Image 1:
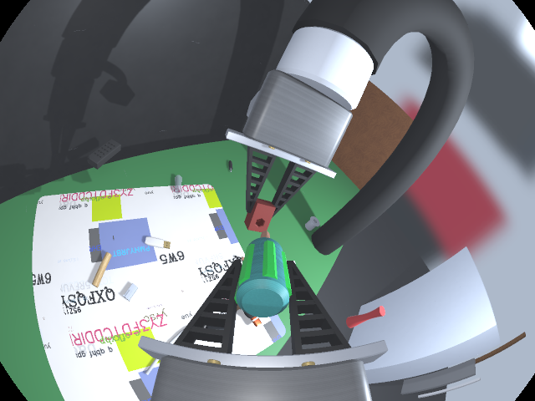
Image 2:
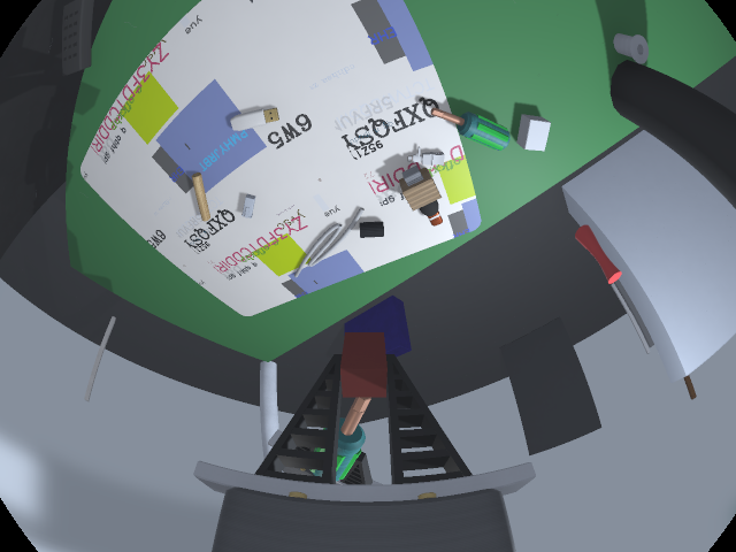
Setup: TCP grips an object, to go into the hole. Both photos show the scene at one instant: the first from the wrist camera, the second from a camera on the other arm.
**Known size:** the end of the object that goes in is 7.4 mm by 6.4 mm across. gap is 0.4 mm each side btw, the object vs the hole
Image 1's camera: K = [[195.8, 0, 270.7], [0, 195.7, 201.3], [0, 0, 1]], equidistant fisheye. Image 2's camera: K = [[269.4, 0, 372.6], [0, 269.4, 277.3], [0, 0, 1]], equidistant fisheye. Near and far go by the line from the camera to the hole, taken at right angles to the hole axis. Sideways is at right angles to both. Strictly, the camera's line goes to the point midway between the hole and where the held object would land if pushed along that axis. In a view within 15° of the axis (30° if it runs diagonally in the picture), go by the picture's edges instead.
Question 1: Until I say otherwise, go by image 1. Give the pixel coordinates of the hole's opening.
(259, 222)
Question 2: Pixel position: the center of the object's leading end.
(265, 234)
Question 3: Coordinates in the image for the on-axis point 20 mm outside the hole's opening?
(266, 234)
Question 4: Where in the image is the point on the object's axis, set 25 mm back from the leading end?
(264, 247)
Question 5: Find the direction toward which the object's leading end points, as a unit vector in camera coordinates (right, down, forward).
[-0.01, -0.23, 0.97]
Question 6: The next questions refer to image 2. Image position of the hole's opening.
(364, 371)
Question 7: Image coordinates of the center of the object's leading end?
(364, 395)
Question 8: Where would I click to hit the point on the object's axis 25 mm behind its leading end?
(350, 424)
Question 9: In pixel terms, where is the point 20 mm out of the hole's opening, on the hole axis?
(364, 400)
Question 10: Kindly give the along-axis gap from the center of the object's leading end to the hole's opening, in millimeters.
17.5
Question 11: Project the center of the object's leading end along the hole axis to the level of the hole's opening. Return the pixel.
(364, 369)
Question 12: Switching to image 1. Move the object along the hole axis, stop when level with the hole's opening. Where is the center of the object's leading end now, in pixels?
(259, 224)
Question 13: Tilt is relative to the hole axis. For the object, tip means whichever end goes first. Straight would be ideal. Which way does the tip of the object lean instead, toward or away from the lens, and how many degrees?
Away from the lens, 16°
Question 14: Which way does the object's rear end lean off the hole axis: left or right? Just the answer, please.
Left
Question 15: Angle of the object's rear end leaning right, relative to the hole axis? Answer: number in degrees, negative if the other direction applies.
-12
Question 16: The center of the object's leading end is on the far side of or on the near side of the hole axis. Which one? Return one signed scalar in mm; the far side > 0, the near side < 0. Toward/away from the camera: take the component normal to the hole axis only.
1.1
